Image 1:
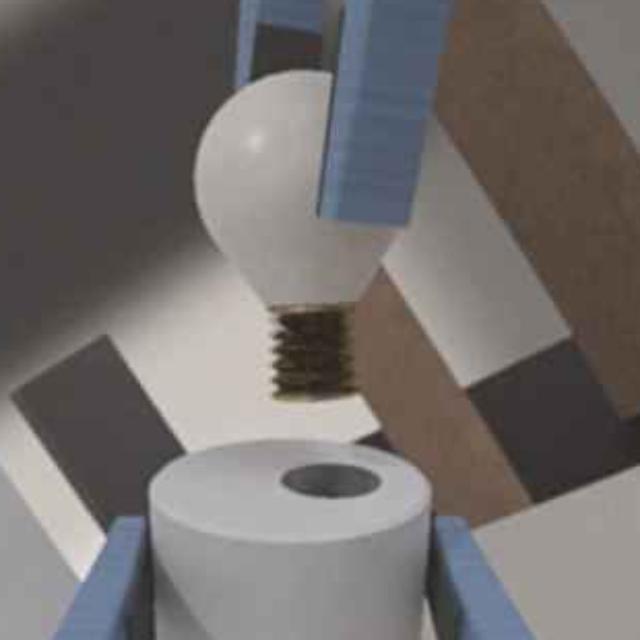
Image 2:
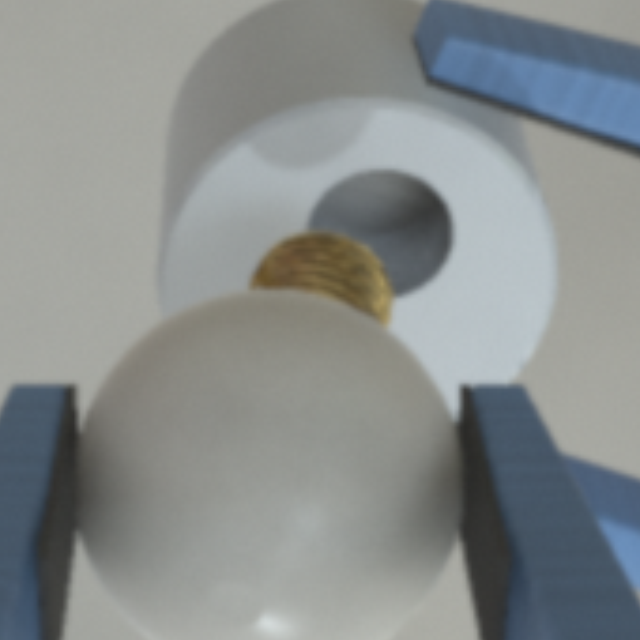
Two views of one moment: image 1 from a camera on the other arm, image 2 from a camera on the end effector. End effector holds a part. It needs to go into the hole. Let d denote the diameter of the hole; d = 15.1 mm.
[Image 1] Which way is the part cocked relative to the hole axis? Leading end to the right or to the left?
Right
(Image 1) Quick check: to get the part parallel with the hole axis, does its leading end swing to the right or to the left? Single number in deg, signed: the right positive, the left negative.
-4
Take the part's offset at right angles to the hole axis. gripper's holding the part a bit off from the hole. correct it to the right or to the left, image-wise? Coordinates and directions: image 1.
to the right
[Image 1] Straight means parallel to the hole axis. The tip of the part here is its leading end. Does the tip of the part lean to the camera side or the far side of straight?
It leans to the camera side, by 9°.
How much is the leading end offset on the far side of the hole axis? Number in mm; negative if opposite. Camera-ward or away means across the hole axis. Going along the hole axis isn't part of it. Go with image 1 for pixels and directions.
6
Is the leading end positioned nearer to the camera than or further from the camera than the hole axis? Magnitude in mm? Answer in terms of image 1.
6 mm further
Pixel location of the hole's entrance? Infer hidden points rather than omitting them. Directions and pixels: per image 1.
[331, 480]
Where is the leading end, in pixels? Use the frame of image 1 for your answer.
[315, 396]
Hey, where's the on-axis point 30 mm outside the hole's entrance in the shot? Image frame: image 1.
[334, 278]
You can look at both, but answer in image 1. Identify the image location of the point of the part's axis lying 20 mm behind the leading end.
[308, 262]
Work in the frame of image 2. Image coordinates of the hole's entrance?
[380, 235]
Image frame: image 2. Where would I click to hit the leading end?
[322, 291]
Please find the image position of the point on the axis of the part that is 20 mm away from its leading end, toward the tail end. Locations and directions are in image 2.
[291, 403]
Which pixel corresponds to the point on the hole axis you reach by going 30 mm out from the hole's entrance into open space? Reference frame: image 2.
[401, 399]
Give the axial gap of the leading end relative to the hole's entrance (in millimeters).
11
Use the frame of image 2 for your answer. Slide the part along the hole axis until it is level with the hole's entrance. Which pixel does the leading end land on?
[318, 235]
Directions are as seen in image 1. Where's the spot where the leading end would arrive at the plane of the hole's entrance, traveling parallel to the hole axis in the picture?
[314, 467]
